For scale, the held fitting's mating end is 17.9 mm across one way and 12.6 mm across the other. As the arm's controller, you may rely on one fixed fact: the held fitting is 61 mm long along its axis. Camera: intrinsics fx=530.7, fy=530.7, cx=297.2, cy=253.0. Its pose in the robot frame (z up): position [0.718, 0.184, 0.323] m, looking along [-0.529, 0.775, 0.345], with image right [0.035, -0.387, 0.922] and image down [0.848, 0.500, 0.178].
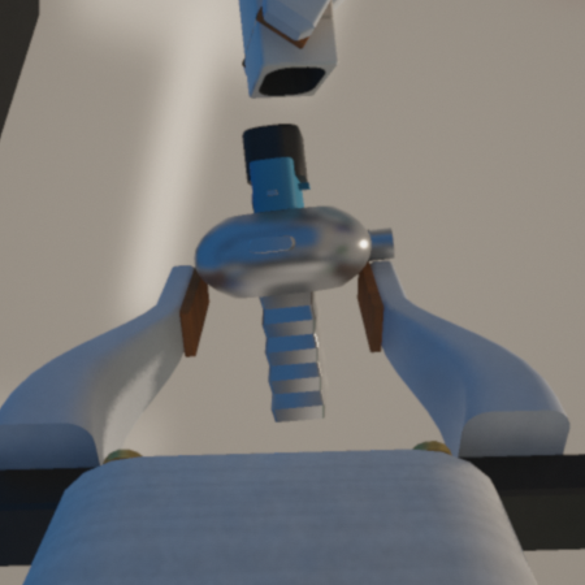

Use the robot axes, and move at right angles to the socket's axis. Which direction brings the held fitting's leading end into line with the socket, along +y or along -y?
-y
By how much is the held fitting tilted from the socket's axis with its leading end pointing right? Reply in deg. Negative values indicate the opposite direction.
0
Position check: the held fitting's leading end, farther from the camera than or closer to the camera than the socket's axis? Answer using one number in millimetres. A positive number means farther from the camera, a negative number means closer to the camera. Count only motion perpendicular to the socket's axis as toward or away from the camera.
+4
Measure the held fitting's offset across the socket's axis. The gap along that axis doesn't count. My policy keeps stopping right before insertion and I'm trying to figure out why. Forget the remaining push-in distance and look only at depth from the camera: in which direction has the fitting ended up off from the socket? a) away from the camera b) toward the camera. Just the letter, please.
a
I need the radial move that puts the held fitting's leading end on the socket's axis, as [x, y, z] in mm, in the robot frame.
[2.0, -5.7, 3.0]
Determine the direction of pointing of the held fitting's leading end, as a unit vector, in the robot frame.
[-0.85, -0.45, -0.28]
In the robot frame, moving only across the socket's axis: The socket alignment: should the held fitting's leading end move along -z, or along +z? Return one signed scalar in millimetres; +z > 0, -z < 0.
+3
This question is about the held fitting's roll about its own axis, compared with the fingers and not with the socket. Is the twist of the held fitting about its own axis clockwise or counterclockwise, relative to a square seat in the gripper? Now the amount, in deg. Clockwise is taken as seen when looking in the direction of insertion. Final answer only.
Counterclockwise, 6°
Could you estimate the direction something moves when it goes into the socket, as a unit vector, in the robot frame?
[-0.85, -0.45, -0.28]
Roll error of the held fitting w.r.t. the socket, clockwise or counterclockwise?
Counterclockwise
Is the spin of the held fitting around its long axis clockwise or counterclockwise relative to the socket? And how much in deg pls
Counterclockwise, 18°
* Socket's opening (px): (291, 82)
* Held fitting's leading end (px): (273, 133)
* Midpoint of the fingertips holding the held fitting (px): (283, 280)
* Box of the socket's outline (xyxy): [258, 66, 325, 96]
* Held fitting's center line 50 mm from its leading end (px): (297, 358)
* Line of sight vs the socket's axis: 72°
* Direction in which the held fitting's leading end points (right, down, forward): [-0.11, -0.99, 0.00]
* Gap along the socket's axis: 9 mm
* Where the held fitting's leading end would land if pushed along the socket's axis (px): (268, 91)
